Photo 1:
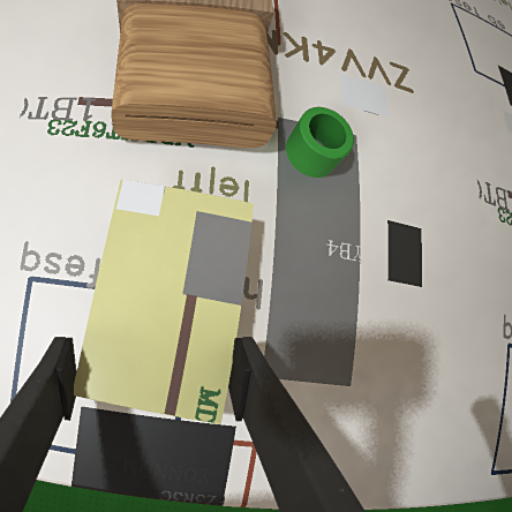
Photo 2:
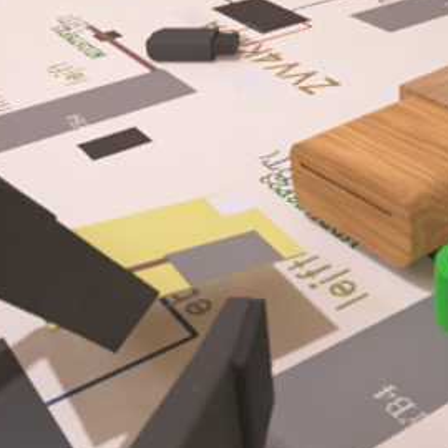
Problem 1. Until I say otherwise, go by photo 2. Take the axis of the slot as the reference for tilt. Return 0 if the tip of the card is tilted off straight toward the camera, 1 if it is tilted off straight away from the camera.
0

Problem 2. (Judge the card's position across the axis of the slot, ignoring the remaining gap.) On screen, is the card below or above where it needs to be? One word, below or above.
above

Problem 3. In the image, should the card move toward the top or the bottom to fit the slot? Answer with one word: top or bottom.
bottom

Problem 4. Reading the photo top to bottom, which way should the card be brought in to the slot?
Toward the bottom

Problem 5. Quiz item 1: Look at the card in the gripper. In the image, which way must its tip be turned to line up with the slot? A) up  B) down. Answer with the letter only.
A

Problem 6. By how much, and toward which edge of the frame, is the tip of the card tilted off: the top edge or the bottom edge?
8.6° toward the bottom edge
